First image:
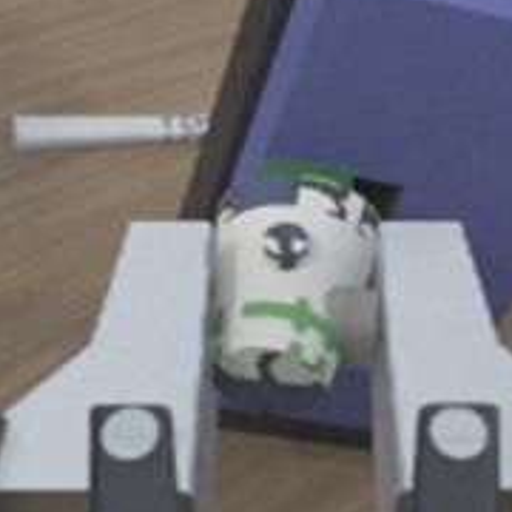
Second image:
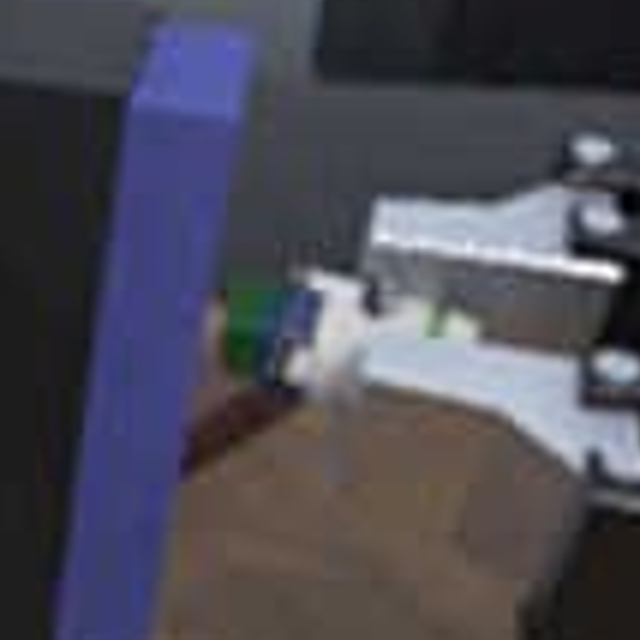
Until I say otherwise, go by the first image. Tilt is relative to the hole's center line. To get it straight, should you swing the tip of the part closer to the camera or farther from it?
closer

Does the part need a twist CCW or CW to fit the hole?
It needs a 16° twist CW.

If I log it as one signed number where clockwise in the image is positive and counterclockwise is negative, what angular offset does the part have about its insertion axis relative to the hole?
-16°

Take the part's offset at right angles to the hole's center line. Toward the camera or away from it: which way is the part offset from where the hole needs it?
Toward

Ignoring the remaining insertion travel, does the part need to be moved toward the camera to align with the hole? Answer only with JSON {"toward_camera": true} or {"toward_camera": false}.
{"toward_camera": false}

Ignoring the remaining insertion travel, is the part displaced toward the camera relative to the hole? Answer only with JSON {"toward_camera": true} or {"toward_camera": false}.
{"toward_camera": true}

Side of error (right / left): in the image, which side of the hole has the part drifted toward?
Left

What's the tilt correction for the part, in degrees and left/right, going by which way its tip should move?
8° left

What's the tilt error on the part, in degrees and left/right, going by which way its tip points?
8° right
